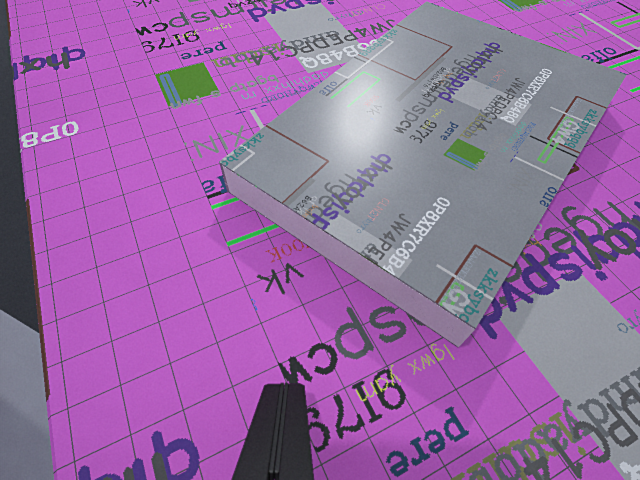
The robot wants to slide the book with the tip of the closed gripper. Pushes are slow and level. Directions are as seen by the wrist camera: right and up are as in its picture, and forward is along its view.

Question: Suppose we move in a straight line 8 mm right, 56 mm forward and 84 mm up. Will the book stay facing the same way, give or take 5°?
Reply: No.
